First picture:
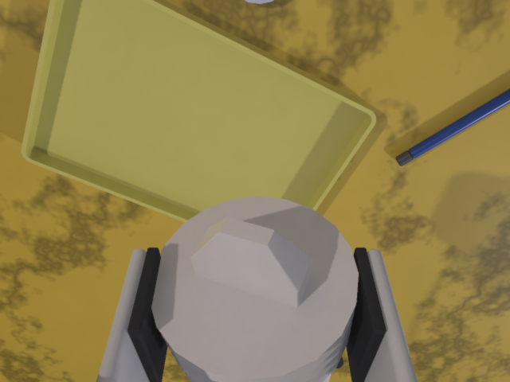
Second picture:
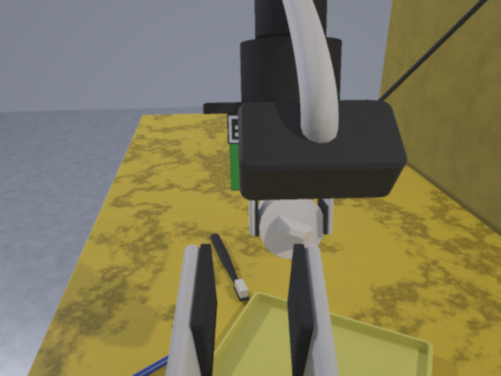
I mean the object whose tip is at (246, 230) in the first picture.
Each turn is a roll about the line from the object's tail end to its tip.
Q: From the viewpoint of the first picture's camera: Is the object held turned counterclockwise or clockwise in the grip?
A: Clockwise

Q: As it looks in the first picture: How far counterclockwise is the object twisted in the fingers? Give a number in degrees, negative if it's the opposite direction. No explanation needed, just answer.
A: -22

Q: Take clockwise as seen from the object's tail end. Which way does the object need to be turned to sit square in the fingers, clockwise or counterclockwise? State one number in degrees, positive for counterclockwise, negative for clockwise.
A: -22

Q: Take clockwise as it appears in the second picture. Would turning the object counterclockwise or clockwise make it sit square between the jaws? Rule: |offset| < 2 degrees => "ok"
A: Counterclockwise
